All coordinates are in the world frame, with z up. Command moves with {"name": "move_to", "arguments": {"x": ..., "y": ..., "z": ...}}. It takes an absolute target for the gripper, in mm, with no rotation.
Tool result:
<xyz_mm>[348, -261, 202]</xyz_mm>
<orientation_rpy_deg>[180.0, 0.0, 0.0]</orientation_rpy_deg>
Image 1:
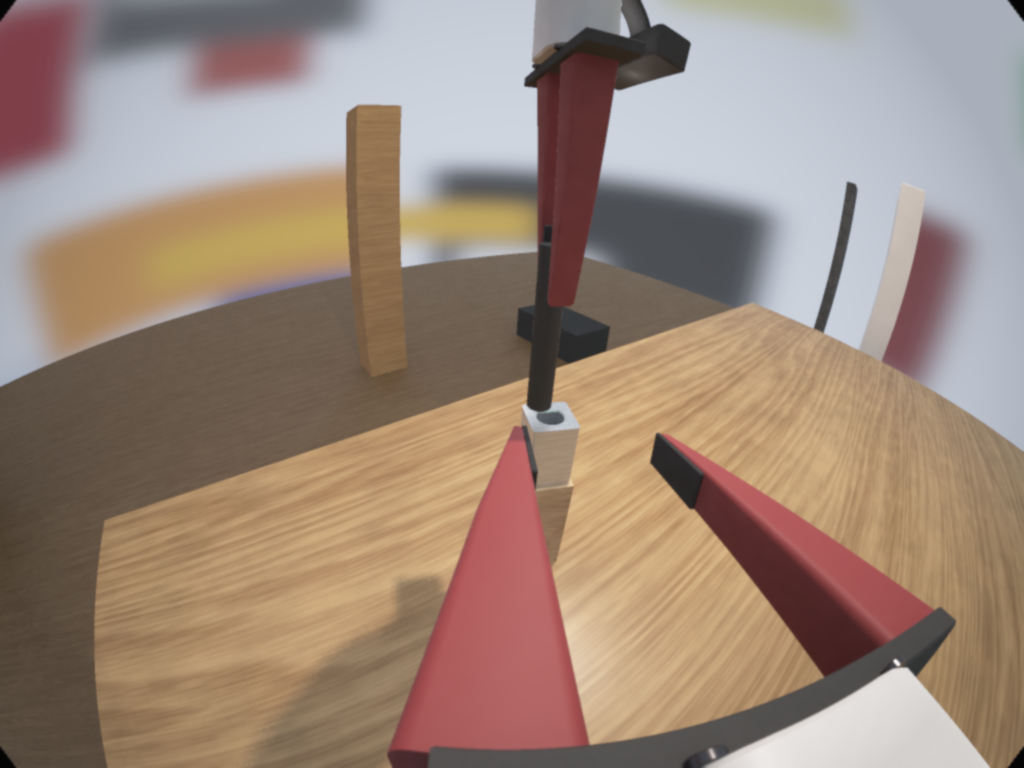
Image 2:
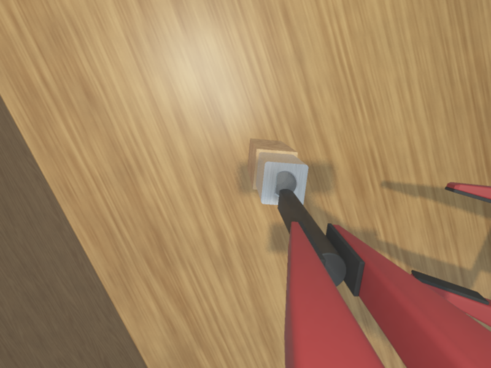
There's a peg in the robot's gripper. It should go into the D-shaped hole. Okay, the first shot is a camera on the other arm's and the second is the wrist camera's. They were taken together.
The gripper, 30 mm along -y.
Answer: {"name": "move_to", "arguments": {"x": 348, "y": -291, "z": 202}}
